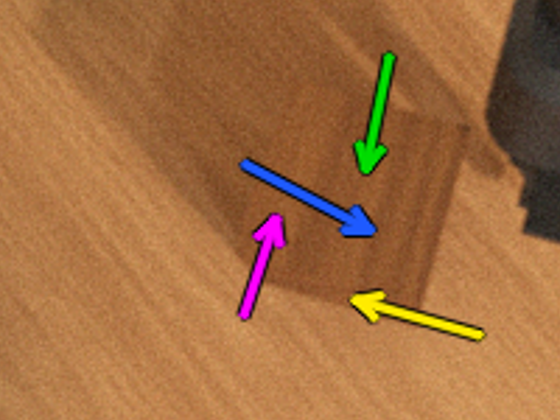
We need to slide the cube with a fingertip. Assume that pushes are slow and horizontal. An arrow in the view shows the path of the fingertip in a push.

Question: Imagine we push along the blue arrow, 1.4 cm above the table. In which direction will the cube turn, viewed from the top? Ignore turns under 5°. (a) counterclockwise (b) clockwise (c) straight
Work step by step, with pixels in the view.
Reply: The push goes from [245, 164] to [369, 230].
In the view, it goes mostly right.
The center of mass is at [358, 211]. Projected to the push's height, it's at [360, 222].
The push's line passes through the center of mass.
Pushing right, through the center of mass, slides it with almost no turn.
Answer: c
